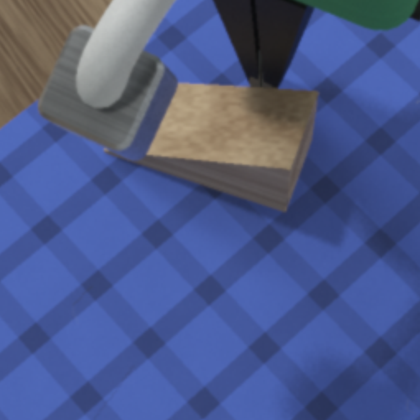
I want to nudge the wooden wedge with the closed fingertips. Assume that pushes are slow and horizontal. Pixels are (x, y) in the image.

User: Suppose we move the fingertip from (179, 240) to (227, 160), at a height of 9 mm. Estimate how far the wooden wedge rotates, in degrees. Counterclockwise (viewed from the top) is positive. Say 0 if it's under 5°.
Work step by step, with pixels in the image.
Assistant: In the image, it goes mostly up.
The center of mass is at (234, 140). Projected to the push's height, it's at (234, 146).
The push's line passes through the center of mass.
Pushing up, through the center of mass, slides it with almost no turn.
Answer: 0
